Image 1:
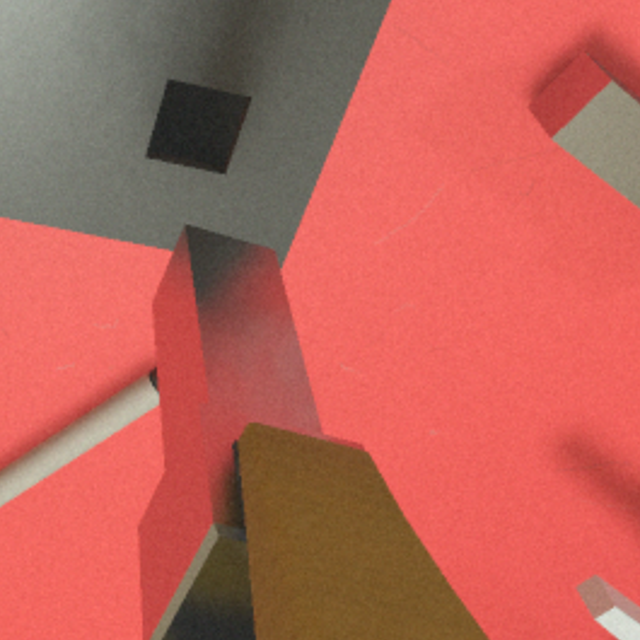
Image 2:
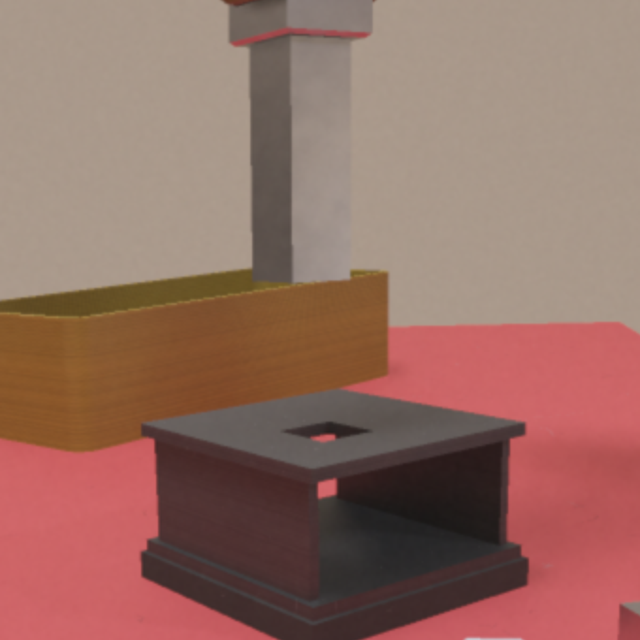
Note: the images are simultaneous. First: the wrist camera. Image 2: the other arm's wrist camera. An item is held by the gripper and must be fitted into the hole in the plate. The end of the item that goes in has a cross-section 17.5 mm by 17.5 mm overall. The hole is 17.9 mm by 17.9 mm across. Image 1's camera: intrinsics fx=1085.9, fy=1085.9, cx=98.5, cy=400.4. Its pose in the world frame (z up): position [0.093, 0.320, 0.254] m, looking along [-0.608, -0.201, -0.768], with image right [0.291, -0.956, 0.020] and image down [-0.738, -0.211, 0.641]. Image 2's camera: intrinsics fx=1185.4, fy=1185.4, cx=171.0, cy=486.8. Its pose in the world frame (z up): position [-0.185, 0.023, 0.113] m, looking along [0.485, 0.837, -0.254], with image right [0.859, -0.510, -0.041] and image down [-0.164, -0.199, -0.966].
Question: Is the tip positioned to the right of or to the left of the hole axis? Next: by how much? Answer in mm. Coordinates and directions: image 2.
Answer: 6.1 mm left
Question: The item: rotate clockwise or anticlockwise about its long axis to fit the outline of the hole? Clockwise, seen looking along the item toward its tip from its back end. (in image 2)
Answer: Anticlockwise
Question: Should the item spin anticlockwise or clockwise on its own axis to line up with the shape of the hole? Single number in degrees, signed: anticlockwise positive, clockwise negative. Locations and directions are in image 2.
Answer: 5
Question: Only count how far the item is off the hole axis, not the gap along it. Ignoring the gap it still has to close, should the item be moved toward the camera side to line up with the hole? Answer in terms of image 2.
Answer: No
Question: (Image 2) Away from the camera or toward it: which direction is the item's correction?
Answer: Away from the camera.
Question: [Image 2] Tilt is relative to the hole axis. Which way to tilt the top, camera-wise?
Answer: Toward the camera.
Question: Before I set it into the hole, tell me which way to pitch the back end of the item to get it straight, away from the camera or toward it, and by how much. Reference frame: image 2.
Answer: Toward the camera by 2°
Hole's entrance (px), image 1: (197, 128)
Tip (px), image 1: (212, 276)
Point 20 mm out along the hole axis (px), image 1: (206, 174)
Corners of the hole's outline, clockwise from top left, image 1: (167, 78), (252, 97), (225, 174), (144, 157)
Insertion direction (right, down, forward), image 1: [-0.02, -0.64, 0.77]
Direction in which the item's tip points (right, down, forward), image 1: [0.00, -0.61, 0.79]
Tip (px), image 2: (300, 280)
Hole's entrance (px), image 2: (326, 431)
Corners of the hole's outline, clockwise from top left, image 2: (278, 431), (329, 421), (374, 431), (323, 441)
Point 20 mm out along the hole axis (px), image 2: (325, 355)
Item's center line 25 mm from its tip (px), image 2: (300, 176)
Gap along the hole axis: 40.4 mm
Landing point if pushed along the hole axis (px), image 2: (302, 438)
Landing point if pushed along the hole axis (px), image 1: (193, 171)
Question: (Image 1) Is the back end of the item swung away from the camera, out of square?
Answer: No
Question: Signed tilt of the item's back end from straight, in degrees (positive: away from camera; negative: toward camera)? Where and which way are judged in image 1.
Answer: -2°
